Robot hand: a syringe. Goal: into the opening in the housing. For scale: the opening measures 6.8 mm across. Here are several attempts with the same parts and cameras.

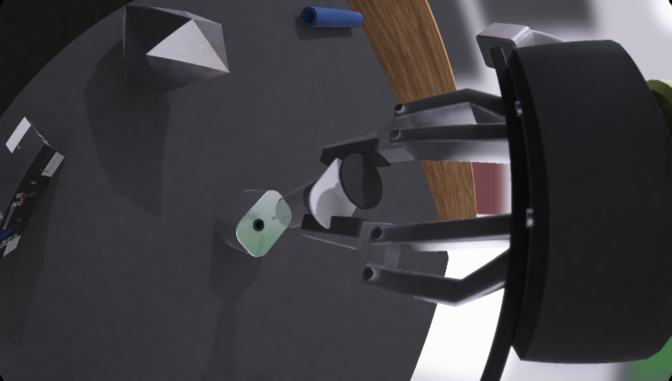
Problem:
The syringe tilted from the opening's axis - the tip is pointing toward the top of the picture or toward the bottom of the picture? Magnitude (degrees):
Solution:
down, 13°
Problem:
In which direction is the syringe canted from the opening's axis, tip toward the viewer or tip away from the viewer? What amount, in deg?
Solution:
away, 14°
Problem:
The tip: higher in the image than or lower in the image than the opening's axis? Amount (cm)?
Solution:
higher, 0.71 cm
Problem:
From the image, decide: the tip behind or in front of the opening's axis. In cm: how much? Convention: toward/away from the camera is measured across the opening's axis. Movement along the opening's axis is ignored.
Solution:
behind, 0.47 cm
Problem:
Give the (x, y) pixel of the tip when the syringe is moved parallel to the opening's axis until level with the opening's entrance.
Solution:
(266, 217)

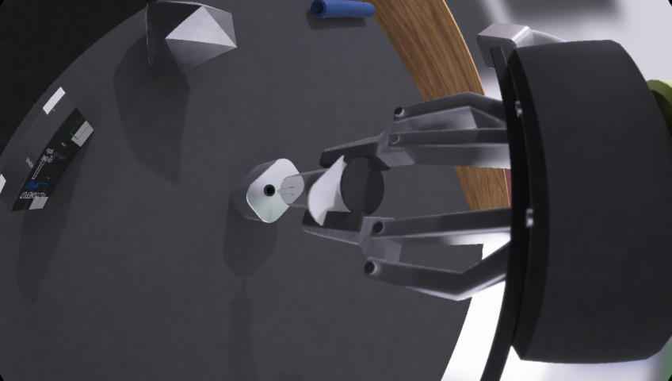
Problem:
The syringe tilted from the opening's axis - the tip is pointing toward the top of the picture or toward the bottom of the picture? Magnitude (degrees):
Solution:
0°
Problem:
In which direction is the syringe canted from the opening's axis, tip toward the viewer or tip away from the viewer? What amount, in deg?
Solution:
away, 6°
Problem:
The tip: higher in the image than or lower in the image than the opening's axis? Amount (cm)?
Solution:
lower, 0.13 cm
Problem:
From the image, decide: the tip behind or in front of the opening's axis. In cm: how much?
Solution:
behind, 0.32 cm
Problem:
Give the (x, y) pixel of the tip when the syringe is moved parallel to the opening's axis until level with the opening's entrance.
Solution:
(273, 191)

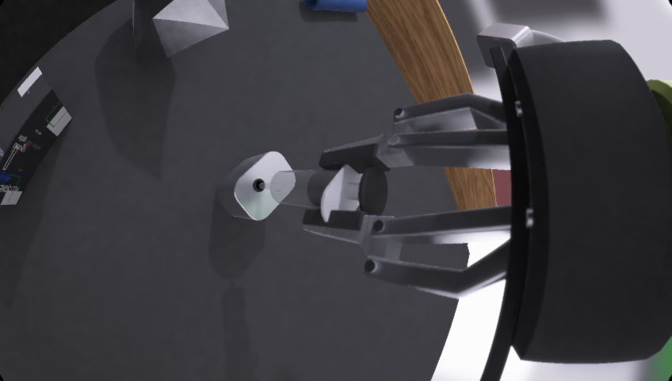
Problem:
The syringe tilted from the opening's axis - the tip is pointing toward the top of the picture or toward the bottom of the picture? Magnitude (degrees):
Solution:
up, 5°
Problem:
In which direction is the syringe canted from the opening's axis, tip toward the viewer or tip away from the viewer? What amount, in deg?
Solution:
toward, 5°
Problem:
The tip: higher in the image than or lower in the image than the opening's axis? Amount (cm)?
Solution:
lower, 0.05 cm
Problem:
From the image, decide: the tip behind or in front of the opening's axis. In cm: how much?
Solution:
behind, 0.13 cm
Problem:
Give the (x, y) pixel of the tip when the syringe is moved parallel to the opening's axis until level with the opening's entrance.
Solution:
(261, 185)

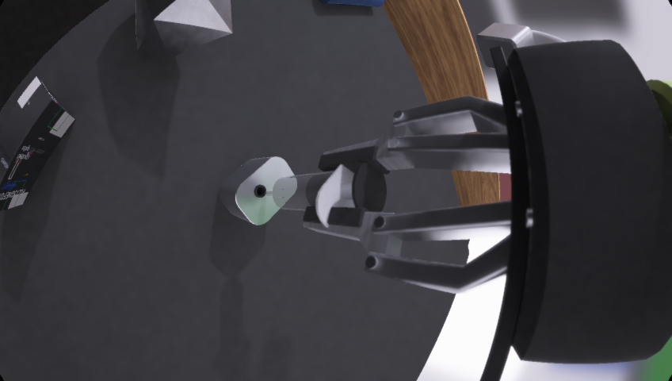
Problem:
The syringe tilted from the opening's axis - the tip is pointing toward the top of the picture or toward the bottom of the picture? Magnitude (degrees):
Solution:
down, 6°
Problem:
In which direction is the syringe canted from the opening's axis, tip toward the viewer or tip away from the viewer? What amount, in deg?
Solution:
toward, 1°
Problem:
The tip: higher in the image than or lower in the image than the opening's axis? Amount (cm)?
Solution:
lower, 0.10 cm
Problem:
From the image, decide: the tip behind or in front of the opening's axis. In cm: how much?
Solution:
behind, 0.45 cm
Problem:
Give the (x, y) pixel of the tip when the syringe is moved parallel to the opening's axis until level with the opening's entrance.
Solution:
(266, 193)

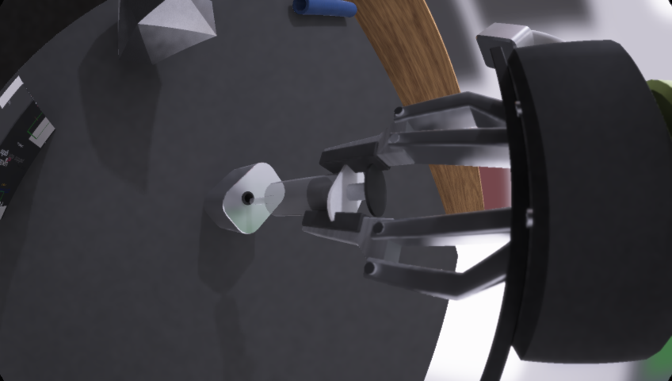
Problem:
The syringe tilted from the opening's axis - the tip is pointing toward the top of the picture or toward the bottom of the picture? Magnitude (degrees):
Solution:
down, 2°
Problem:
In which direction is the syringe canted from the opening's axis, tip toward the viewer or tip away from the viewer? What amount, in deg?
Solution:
toward, 9°
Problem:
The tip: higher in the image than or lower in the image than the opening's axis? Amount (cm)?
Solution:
lower, 0.23 cm
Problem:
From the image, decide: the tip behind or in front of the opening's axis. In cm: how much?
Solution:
behind, 0.16 cm
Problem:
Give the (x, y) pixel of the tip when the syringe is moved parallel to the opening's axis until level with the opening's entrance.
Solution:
(250, 201)

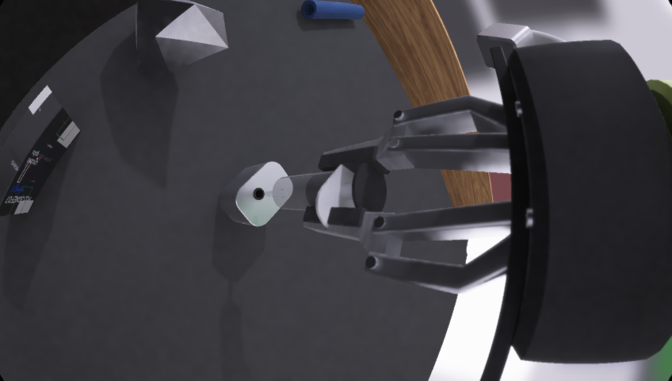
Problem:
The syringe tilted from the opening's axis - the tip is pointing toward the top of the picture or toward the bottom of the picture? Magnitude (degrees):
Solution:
0°
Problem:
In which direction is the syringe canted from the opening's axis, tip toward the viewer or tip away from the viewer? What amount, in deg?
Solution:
0°
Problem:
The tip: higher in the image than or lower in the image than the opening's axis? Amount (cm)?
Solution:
0.00 cm
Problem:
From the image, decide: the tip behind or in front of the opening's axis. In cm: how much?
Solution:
0.00 cm
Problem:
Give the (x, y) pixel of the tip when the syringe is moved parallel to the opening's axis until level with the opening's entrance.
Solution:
(259, 193)

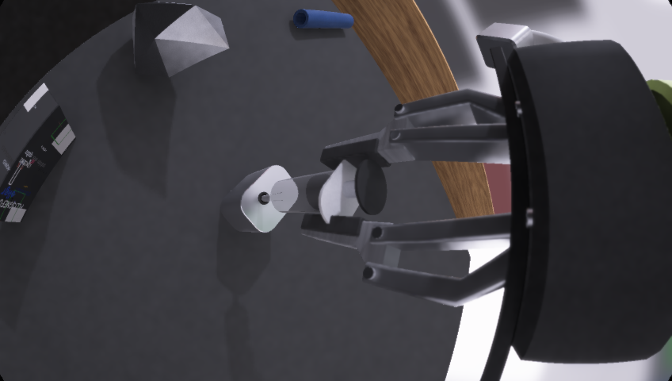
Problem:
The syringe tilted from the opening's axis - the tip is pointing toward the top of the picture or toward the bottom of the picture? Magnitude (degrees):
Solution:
up, 3°
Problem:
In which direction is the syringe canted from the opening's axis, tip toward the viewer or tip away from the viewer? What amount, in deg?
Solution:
toward, 1°
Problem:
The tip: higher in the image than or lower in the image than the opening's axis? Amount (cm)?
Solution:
lower, 0.01 cm
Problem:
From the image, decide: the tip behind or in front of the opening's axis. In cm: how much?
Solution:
in front, 0.24 cm
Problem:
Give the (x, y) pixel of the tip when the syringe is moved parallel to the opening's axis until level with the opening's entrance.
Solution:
(262, 198)

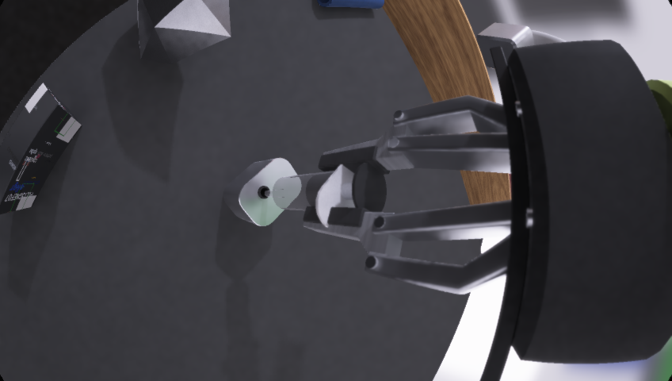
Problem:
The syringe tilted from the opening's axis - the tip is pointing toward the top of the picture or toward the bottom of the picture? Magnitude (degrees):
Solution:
down, 4°
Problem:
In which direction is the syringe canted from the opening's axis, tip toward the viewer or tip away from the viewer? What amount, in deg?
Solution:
toward, 4°
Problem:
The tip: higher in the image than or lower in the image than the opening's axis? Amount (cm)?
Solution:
lower, 0.08 cm
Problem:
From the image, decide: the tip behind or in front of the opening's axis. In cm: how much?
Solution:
behind, 0.19 cm
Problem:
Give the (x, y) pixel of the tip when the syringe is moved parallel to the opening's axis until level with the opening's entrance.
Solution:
(266, 193)
